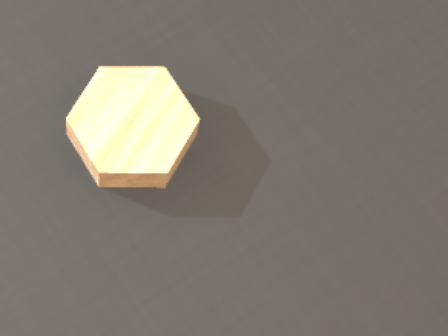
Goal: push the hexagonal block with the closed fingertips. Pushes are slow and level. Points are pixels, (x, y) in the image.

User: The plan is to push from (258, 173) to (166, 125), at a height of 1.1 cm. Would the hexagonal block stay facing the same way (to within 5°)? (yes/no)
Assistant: no
